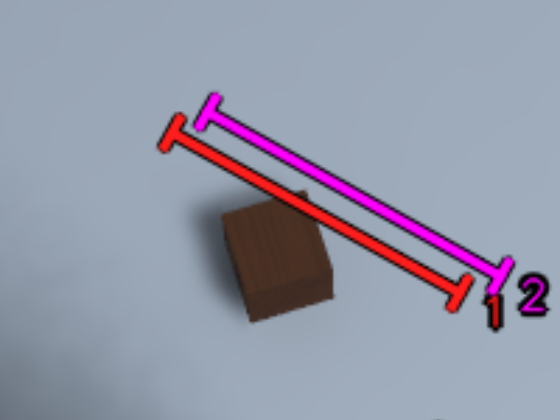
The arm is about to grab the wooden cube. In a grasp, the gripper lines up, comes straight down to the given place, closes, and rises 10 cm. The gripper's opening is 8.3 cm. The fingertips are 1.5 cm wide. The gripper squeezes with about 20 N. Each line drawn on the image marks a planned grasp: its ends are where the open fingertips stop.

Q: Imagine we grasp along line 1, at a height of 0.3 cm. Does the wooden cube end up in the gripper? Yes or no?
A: No
